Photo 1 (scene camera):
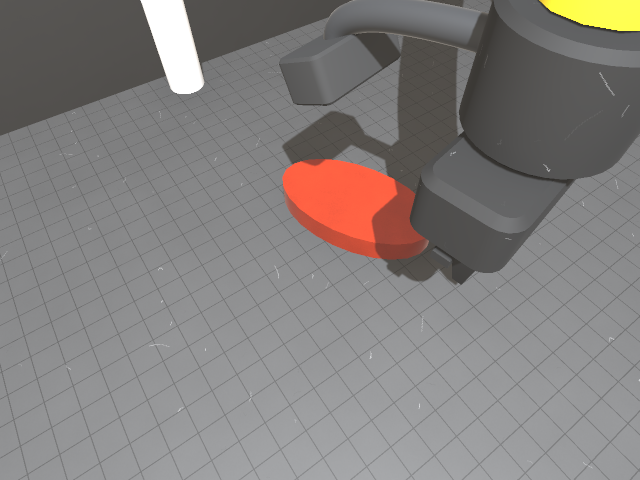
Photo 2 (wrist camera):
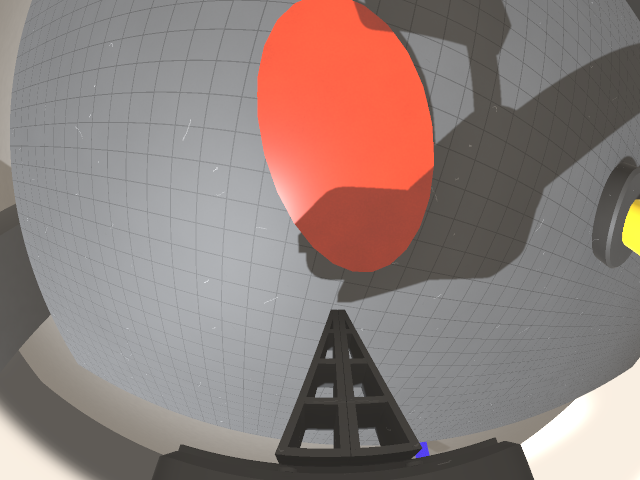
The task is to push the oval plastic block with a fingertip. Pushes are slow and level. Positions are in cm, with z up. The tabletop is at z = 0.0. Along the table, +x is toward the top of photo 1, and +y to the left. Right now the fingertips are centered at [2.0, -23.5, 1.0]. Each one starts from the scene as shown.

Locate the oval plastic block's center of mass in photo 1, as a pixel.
[354, 206]

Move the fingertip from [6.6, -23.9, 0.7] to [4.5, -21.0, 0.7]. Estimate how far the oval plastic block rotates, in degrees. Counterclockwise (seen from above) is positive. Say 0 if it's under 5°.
-18

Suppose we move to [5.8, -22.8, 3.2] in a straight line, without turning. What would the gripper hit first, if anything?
Nothing

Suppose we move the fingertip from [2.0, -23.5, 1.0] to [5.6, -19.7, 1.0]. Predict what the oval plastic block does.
It slides along with almost no turn.

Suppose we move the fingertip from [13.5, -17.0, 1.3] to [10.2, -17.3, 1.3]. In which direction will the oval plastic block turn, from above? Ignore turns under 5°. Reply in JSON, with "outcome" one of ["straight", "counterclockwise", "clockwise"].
{"outcome": "straight"}

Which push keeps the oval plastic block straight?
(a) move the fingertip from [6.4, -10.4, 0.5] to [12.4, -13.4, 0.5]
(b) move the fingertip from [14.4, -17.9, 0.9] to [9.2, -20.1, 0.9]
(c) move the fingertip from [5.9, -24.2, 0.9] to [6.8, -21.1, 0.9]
(c)

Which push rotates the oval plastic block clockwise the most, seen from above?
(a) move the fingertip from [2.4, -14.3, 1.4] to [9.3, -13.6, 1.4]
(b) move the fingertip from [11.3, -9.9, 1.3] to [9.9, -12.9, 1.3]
(a)

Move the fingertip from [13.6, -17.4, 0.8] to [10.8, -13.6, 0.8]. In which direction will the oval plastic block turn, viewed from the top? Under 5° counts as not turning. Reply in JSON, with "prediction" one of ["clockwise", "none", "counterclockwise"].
{"prediction": "counterclockwise"}
